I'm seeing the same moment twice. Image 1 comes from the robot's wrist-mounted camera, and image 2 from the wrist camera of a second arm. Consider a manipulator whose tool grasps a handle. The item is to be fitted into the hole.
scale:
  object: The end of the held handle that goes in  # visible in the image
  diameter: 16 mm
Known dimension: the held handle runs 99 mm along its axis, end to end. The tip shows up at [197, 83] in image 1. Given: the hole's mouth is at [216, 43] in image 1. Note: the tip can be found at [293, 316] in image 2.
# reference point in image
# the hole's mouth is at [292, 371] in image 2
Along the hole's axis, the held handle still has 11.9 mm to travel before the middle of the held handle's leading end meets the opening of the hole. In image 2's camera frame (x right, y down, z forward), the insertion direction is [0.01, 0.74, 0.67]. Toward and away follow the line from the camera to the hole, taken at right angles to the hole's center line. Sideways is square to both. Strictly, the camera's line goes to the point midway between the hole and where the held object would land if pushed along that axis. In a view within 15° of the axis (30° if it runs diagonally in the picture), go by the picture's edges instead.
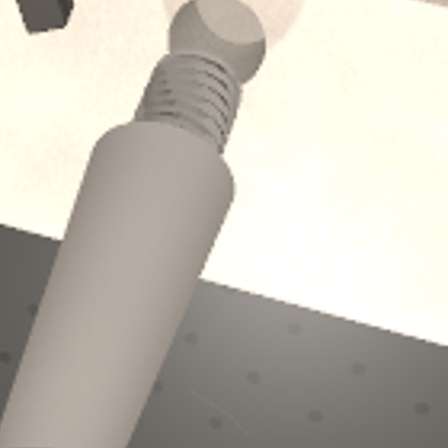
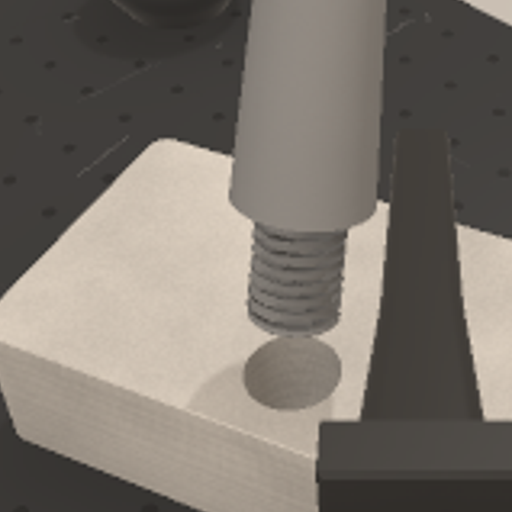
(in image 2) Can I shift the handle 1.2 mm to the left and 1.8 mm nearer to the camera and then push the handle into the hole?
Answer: Not yet. Swing the handle's tail end 10° to the left and 16° nearer to the camera, pivoting on its tip. Then make that move, and slide it straight in.
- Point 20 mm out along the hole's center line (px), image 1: [188, 91]
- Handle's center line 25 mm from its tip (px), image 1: [155, 193]
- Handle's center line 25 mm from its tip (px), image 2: [304, 180]
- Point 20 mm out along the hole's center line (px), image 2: [282, 291]
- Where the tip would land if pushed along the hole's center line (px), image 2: [298, 363]
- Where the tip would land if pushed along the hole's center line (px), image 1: [213, 55]

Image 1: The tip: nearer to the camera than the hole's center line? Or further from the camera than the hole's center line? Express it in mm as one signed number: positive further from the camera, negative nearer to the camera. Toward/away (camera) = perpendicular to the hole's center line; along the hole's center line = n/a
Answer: 2.1

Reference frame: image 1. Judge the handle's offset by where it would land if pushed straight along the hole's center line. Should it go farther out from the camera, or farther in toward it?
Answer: Farther in toward the camera, 2.1 mm.

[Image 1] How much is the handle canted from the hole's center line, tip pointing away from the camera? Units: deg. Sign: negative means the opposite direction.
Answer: -18
